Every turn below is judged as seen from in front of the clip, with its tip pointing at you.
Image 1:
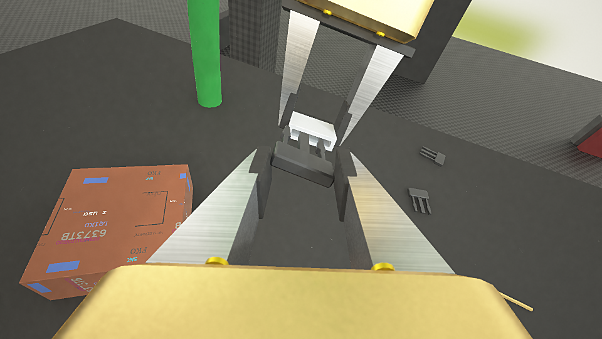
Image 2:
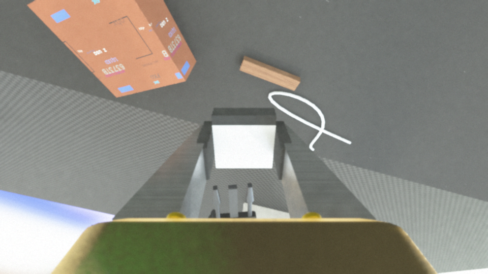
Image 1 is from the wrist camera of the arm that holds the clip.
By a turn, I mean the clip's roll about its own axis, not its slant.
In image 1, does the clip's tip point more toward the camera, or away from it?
Away
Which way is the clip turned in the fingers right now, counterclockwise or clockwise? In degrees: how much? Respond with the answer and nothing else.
Counterclockwise, 23°
